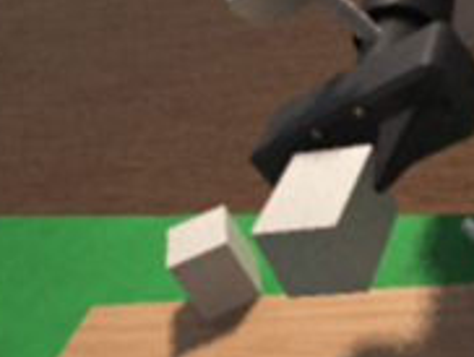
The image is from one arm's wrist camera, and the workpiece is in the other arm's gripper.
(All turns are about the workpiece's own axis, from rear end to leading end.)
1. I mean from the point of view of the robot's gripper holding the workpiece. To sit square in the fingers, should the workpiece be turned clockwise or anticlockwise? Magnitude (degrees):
17° clockwise

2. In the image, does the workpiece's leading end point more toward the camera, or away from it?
toward

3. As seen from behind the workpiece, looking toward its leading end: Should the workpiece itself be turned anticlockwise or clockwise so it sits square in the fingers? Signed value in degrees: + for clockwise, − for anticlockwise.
17
